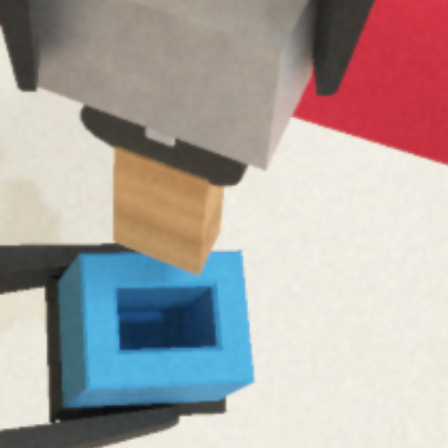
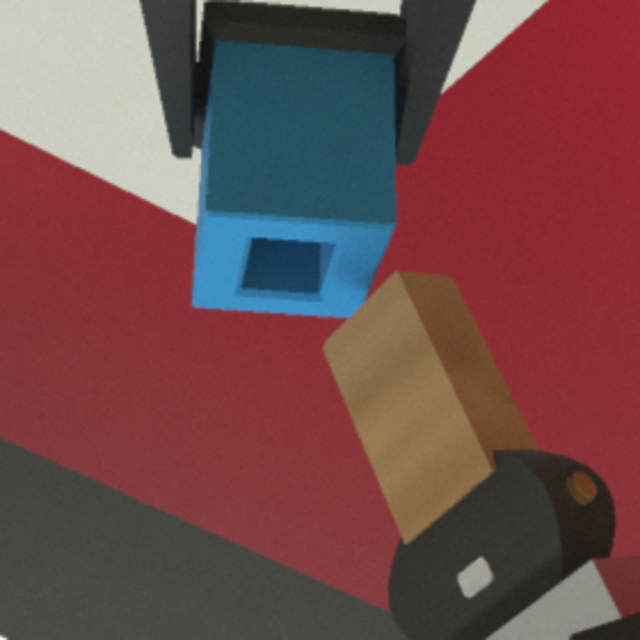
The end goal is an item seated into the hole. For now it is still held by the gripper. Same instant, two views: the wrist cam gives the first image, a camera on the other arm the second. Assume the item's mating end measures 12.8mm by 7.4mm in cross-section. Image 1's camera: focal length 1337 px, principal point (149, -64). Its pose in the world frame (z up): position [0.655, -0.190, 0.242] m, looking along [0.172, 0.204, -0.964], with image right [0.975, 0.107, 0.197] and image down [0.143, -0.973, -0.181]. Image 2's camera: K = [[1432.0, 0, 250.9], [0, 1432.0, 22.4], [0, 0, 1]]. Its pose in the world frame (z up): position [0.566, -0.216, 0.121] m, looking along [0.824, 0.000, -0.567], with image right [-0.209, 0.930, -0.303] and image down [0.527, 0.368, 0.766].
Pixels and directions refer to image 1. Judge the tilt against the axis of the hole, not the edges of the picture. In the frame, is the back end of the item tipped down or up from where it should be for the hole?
up

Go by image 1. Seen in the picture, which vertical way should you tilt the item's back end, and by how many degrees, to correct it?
Down, 20°

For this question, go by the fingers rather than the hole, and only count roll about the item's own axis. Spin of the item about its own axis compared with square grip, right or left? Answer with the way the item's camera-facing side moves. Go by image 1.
left

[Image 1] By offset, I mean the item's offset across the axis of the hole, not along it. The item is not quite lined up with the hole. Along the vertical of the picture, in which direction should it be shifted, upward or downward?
Downward

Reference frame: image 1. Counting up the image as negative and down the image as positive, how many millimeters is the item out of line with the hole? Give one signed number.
-9.8 mm

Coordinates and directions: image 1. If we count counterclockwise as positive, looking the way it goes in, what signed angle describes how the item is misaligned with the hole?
-31°

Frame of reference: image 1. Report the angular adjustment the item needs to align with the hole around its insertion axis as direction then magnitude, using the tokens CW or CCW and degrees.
CCW 31

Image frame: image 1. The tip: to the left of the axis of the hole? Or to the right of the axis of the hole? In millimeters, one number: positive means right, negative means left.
-0.8

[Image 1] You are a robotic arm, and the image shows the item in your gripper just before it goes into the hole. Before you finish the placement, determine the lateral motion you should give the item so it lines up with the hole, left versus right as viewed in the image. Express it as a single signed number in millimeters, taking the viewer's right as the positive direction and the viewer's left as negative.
+0.8 mm
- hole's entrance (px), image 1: (167, 316)
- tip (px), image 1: (166, 239)
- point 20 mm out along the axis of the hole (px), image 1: (204, 285)
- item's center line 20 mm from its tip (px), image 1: (171, 149)
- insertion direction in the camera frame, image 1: [-0.22, 0.44, 0.87]
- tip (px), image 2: (385, 309)
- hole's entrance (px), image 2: (287, 271)
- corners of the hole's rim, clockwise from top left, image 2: (252, 239), (337, 246), (319, 299), (240, 294)
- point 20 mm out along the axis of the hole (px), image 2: (281, 473)
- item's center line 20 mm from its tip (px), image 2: (470, 495)
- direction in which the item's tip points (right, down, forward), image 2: [-0.33, -0.71, 0.62]
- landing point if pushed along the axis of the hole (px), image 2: (384, 277)
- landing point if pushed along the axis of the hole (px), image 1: (161, 244)

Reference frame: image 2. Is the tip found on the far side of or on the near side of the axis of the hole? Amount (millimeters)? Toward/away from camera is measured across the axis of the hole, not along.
far side, 1.2 mm

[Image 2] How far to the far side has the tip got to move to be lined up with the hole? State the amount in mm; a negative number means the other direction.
-1.2

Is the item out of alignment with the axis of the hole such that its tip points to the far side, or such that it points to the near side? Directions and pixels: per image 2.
far side
